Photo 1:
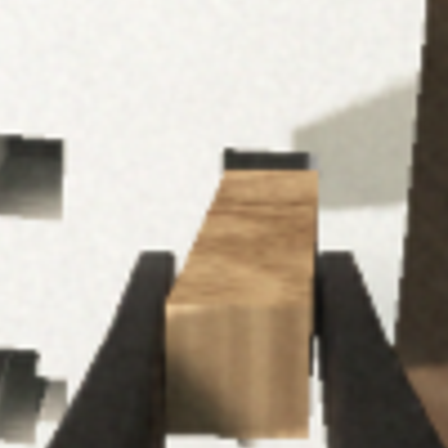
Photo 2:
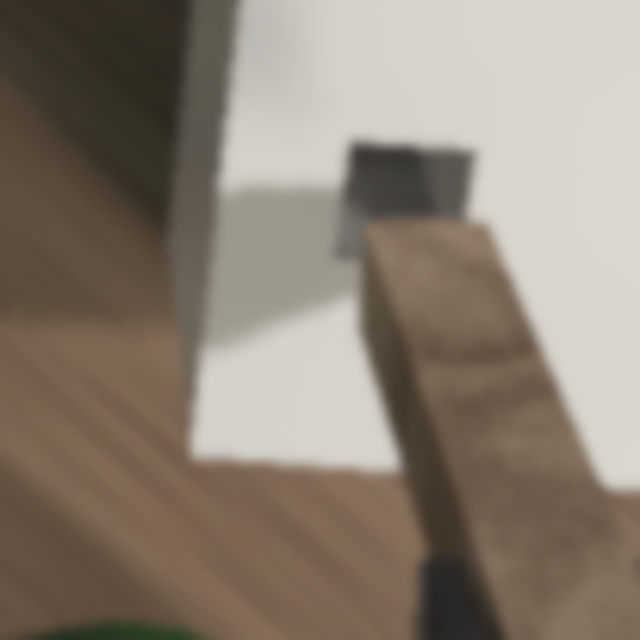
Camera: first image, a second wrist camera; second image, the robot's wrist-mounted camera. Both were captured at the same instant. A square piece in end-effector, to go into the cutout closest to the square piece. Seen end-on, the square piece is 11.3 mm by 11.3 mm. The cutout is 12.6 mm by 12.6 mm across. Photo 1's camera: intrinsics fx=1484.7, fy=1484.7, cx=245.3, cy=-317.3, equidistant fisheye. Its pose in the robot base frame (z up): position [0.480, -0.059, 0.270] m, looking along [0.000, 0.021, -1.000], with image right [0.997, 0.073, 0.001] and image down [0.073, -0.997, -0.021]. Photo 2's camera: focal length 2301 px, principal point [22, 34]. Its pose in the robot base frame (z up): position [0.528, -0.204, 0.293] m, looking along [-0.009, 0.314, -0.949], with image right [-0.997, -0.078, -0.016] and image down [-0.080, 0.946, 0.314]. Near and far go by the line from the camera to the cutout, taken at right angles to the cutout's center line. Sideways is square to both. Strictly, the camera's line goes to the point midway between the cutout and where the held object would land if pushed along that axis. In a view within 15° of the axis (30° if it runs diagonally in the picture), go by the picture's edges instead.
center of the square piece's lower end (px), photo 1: [271, 215]
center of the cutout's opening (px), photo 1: [268, 197]
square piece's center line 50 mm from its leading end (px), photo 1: [248, 325]
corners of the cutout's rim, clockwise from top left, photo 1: [223, 148], [321, 154], [313, 244], [216, 238]
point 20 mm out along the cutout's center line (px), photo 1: [271, 250]
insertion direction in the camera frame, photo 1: [0.00, 0.02, 1.00]
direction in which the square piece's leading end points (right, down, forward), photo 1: [0.06, 0.16, 0.99]
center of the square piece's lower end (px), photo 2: [421, 274]
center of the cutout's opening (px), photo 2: [404, 204]
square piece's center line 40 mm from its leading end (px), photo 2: [524, 552]
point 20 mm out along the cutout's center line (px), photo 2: [436, 290]
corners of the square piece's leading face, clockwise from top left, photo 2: [364, 222], [487, 220], [476, 324], [356, 326]
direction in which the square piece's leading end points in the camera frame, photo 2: [-0.04, -0.44, 0.90]
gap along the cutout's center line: 12.5 mm
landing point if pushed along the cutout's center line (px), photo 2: [402, 221]
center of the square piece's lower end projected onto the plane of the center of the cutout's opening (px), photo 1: [270, 184]
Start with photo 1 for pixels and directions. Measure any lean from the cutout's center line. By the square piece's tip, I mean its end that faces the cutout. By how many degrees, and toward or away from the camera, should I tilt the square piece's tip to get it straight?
8 degrees, toward the camera.
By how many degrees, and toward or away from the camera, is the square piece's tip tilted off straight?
8 degrees, away from the camera.
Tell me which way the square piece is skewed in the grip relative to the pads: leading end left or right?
right
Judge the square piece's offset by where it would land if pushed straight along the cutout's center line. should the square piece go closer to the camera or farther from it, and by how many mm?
farther from the camera, 1.8 mm
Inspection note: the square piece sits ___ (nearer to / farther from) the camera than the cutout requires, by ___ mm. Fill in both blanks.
Nearer to, 1.8 mm
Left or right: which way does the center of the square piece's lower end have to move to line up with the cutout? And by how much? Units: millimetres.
left, 0.3 mm
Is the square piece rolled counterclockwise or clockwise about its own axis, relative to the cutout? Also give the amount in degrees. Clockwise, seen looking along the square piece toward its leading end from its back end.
counterclockwise, 4°
